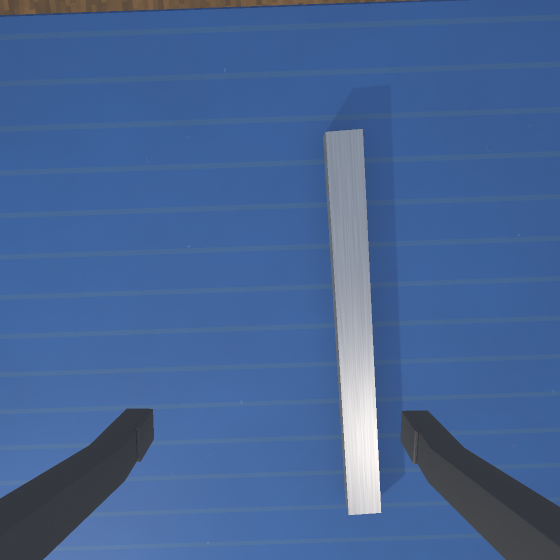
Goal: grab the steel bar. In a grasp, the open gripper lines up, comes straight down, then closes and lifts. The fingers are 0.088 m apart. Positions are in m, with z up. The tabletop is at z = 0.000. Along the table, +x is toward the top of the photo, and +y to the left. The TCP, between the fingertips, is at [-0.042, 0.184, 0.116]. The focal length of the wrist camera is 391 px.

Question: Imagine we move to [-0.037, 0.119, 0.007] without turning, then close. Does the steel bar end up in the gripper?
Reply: Yes

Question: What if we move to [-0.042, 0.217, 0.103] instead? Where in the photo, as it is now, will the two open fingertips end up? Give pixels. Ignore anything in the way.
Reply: [78, 407] and [305, 409]

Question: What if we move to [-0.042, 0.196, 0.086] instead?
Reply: [147, 389] and [351, 390]

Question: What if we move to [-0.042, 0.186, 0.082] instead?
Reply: [174, 385] and [373, 387]

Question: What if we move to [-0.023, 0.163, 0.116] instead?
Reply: [211, 374] and [462, 376]
